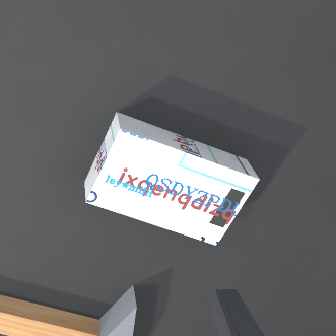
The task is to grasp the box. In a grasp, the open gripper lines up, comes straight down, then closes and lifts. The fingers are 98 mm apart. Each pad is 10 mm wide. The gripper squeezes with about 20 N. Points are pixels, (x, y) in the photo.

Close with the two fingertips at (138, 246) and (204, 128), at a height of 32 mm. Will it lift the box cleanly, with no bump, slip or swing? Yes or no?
No
